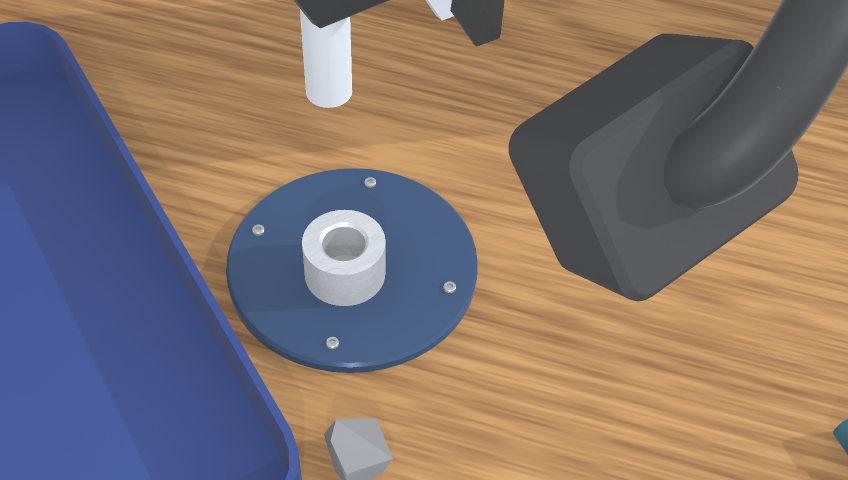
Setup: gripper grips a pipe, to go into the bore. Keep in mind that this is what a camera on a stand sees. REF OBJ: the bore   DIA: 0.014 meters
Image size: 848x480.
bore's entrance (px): (343, 241)
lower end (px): (329, 91)
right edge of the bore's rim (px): (365, 240)
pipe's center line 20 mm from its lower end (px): (326, 35)
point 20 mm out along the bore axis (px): (342, 201)
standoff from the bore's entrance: 69.3 mm
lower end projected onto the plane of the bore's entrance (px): (336, 248)
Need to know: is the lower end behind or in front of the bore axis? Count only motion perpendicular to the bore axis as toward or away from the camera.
in front
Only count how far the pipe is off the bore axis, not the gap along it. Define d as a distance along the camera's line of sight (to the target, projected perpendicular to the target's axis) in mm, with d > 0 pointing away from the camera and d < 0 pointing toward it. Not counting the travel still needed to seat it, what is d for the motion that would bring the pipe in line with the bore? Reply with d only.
2.8
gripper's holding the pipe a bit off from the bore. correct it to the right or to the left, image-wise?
to the right
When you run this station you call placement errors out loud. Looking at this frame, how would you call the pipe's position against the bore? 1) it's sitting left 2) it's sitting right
1
